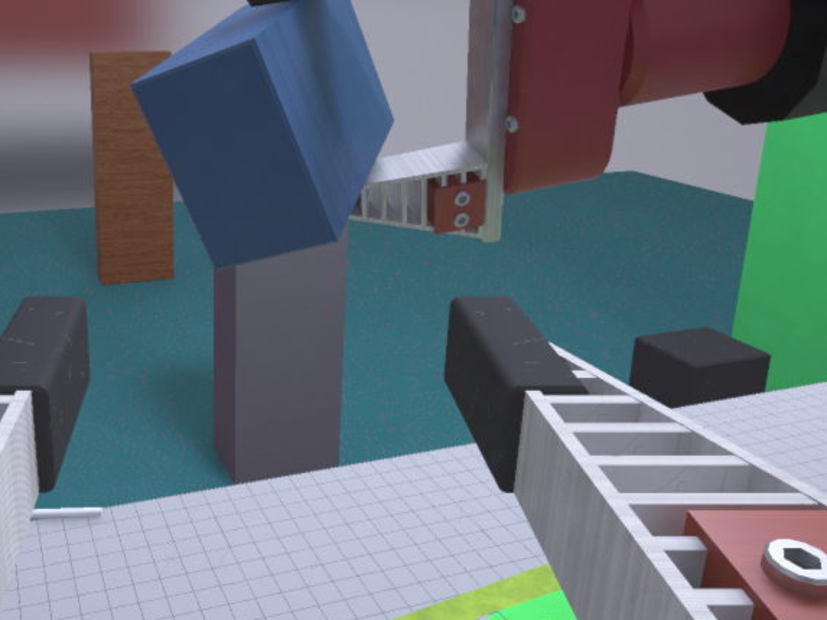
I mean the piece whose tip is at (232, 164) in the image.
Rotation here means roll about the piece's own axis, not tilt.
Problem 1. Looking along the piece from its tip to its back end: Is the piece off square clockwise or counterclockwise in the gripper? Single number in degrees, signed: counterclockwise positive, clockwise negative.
19

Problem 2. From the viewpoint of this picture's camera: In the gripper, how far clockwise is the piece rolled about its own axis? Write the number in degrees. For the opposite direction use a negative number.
-19

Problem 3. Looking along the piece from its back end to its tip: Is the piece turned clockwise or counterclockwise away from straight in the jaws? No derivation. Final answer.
clockwise
